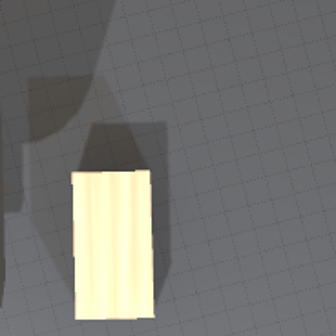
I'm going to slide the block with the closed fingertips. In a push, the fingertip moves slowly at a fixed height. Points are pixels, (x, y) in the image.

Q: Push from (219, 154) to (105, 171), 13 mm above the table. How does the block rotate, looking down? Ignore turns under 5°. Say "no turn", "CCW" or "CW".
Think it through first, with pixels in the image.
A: In the image, it goes mostly left.
The center of mass is at (114, 243).
The push's line passes above the center of mass.
Pushing left, above the center of mass, turns it counterclockwise.
Answer: CCW
